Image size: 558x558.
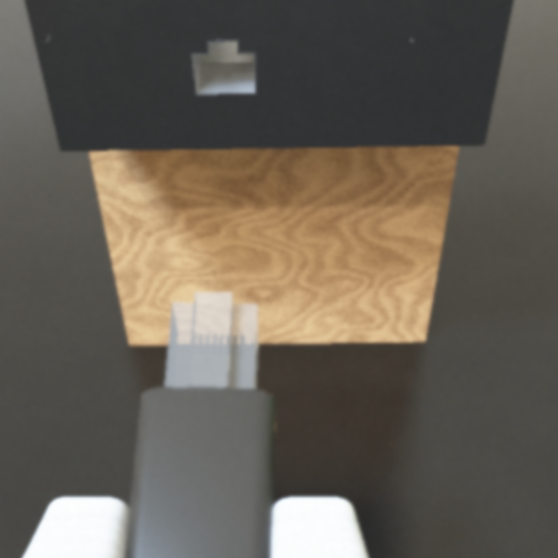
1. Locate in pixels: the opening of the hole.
(224, 74)
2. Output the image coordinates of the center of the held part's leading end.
(216, 317)
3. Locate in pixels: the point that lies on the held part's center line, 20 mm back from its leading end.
(208, 443)
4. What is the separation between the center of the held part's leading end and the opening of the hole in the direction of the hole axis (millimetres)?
80.0
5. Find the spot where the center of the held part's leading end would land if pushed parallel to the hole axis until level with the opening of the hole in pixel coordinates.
(235, 71)
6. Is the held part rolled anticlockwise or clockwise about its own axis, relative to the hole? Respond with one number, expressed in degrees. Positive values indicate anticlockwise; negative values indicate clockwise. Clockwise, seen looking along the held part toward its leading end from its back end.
-0.8
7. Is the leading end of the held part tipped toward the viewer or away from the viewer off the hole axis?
toward
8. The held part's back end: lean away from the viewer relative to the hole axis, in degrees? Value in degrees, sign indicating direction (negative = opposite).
15.9
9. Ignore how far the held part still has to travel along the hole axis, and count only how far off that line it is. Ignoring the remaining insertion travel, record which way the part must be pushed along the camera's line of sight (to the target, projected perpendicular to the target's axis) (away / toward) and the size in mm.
Away, 0.8 mm
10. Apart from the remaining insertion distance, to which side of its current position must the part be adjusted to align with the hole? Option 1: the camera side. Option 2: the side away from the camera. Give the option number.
2
